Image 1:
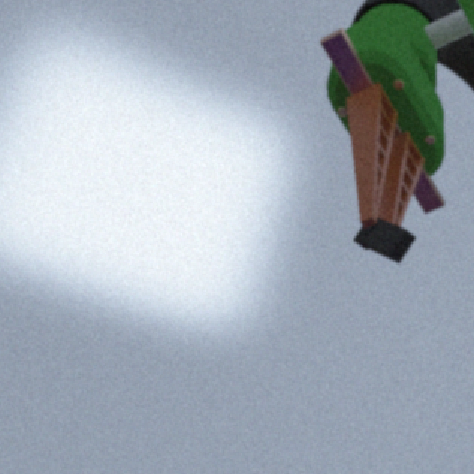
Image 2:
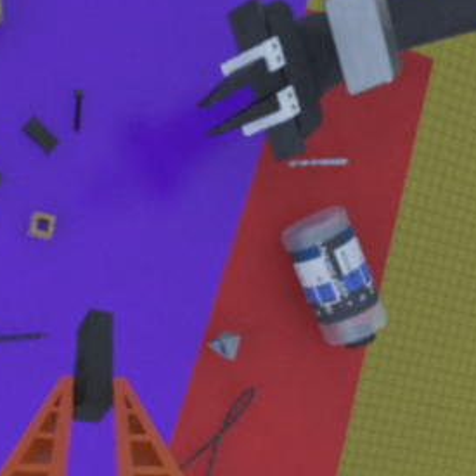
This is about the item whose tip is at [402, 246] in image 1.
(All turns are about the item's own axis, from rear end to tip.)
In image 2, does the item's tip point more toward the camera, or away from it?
away
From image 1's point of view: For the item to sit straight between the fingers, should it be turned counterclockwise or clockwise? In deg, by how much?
clockwise, 18°
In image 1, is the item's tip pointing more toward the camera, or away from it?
toward
